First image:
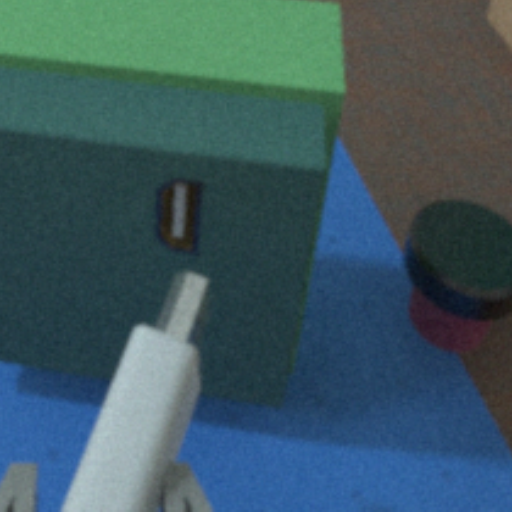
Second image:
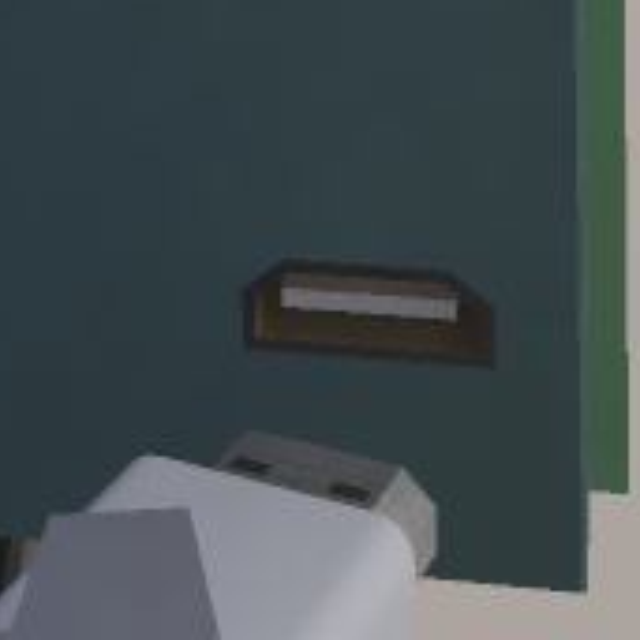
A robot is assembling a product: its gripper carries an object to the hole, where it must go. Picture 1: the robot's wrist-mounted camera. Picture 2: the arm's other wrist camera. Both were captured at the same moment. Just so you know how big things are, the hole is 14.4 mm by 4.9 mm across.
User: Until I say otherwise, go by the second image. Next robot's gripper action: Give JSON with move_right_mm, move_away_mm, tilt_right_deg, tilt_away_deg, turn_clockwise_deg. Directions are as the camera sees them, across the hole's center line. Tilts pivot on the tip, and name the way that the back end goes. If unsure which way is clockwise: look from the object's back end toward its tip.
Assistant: {"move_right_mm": 0.9, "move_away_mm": -3.6, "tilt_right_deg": 16, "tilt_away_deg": 12, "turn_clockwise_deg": 0}
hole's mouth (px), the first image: (178,216)
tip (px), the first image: (193,292)
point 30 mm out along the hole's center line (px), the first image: (149,418)
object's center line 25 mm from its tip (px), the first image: (121,487)
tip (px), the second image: (324,484)
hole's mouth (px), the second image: (367,312)
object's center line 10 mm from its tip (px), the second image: (259,567)
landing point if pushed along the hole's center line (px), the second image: (345,356)
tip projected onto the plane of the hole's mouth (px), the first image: (200,226)
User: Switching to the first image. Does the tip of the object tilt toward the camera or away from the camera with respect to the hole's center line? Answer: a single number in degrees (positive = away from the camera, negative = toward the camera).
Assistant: -15.1
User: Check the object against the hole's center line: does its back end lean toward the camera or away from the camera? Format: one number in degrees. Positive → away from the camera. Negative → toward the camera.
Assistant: 15.1
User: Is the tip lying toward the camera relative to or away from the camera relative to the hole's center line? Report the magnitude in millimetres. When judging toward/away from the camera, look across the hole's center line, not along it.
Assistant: away, 1.4 mm
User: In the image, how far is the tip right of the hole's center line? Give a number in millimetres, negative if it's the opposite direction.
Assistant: 3.4
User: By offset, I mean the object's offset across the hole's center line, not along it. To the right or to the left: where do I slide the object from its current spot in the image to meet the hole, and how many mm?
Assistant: To the left, 3.4 mm
